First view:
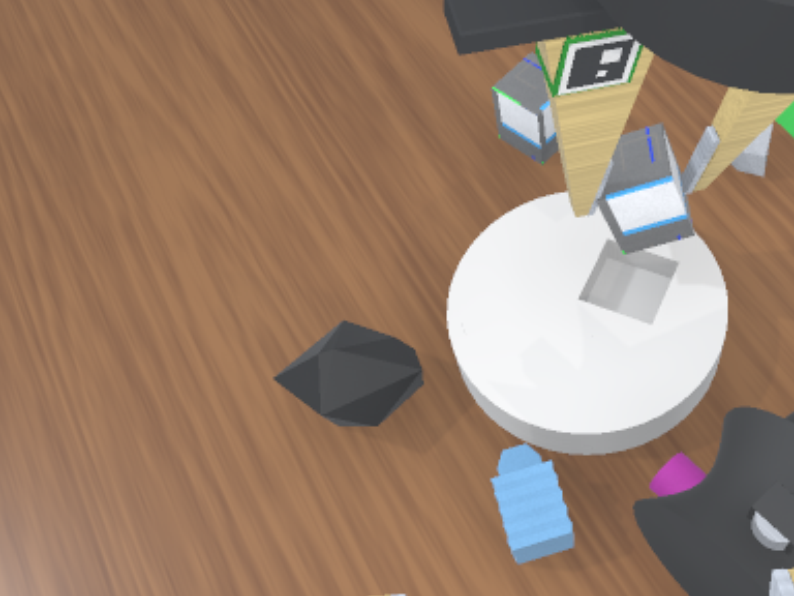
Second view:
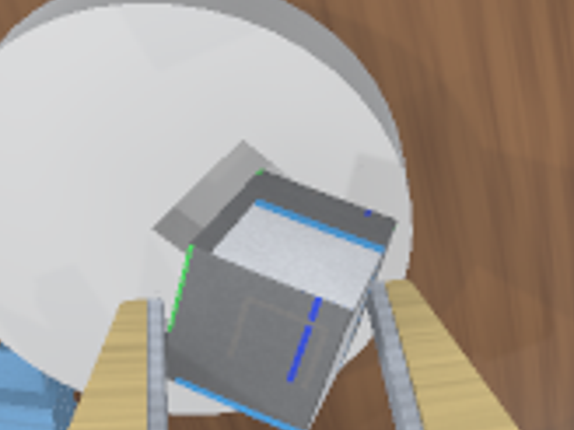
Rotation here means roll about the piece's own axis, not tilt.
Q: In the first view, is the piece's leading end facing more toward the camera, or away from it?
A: away
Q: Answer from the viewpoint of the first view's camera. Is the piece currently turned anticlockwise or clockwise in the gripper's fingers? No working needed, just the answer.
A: clockwise
